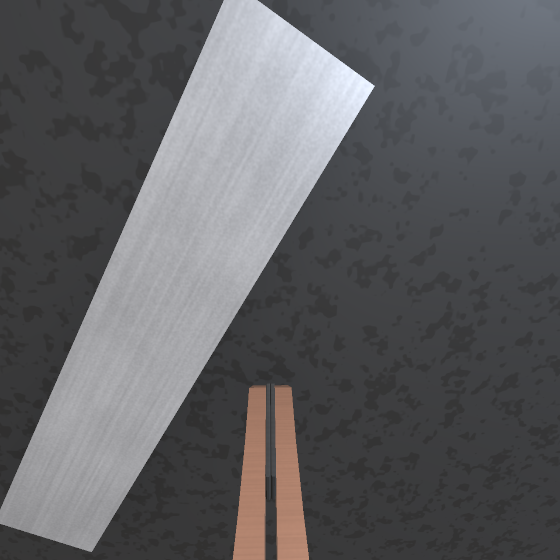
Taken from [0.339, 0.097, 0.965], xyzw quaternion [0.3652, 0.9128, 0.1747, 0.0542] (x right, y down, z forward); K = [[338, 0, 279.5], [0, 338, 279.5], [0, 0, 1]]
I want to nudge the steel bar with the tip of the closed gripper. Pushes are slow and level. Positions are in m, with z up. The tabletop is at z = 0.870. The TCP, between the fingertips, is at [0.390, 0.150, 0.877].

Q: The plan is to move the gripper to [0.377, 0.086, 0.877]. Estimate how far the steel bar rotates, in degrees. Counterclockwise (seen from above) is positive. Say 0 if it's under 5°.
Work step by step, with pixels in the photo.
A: The push goes from [270, 396] to [134, 221].
In the photo, it goes mostly up.
The center of mass is at [147, 343].
The push's line passes right of the center of mass.
Pushing up, right of the center of mass, turns it counterclockwise.
Answer: 25

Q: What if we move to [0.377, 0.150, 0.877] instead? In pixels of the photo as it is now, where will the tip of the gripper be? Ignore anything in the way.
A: [302, 371]

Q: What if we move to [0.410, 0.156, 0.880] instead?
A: [239, 445]
